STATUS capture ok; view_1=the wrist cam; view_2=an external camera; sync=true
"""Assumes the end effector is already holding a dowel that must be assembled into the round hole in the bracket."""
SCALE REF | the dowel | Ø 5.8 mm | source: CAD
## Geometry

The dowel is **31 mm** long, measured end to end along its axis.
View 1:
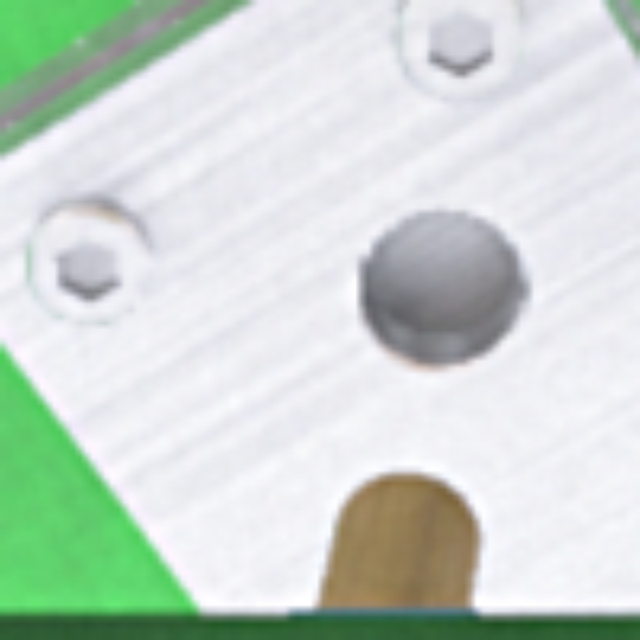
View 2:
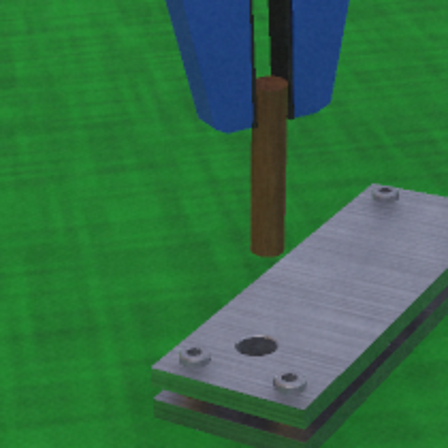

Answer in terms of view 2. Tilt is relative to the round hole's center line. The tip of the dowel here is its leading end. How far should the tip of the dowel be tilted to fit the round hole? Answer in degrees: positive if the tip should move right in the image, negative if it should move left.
+3°
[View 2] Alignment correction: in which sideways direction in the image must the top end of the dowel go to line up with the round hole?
Left
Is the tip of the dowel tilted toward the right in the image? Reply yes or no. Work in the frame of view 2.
no
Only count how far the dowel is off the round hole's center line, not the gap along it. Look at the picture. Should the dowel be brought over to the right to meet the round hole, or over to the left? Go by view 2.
left
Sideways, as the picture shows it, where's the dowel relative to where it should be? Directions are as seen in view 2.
Too far right
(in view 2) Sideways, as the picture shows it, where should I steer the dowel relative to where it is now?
Further left
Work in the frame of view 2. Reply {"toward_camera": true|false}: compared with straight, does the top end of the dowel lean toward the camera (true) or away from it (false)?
{"toward_camera": true}
